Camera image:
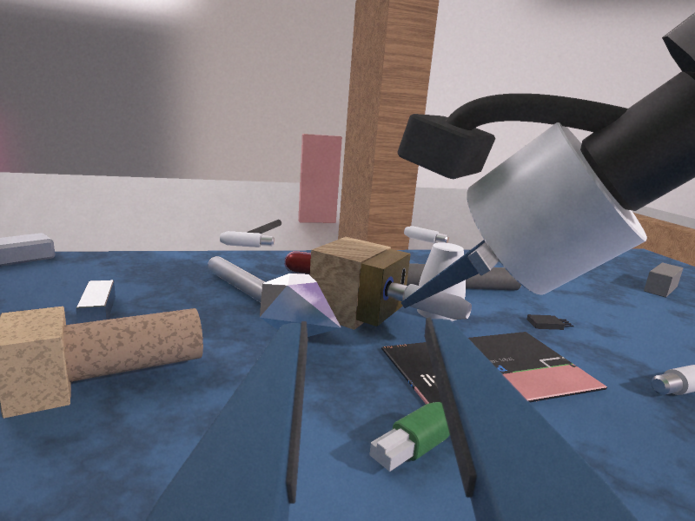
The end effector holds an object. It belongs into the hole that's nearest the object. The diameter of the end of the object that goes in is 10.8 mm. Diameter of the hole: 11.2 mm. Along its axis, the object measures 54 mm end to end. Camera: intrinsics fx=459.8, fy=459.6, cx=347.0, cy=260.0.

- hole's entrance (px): [388, 288]
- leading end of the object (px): [389, 289]
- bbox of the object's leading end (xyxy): [386, 283, 391, 294]
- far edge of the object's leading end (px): [391, 290]
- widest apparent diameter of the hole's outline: 17 px
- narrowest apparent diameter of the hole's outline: 6 px
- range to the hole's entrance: 30.7 cm
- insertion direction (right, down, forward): [-0.86, -0.22, 0.45]
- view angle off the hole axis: 69°
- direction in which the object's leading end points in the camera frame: [-0.85, -0.21, 0.49]
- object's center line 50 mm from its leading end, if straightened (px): [463, 309]
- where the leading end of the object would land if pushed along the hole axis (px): [387, 288]
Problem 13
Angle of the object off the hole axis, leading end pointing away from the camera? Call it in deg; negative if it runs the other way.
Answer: 2
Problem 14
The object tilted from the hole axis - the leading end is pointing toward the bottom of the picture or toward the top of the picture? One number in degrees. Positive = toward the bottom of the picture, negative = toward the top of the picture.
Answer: 0
